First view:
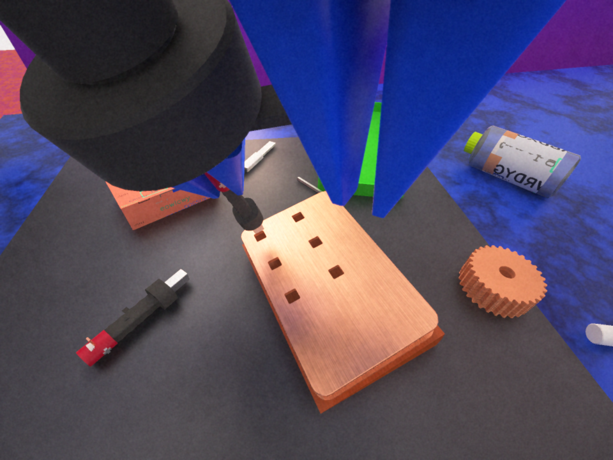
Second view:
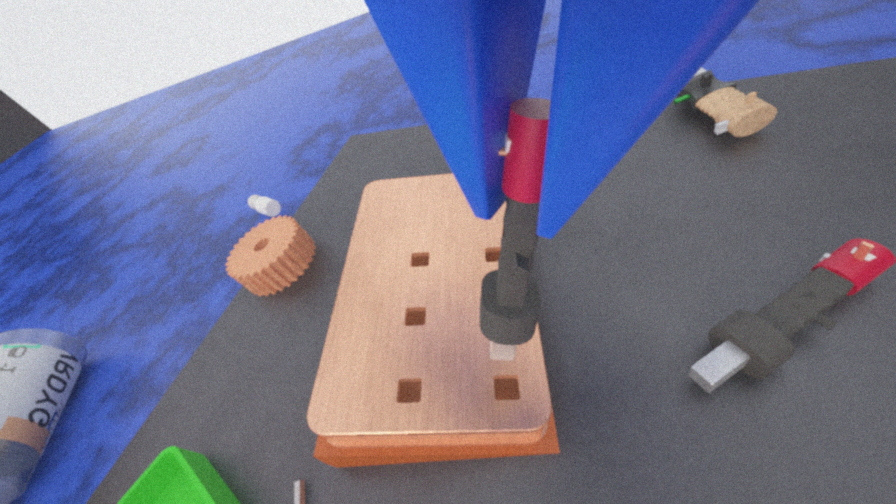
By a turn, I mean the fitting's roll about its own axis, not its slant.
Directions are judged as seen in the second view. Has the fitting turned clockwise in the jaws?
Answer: No

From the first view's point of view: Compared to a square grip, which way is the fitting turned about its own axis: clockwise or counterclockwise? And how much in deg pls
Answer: Counterclockwise, 25°

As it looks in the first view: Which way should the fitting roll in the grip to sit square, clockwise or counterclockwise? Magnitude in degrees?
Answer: Clockwise, 25°

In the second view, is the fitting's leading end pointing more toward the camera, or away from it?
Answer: Away
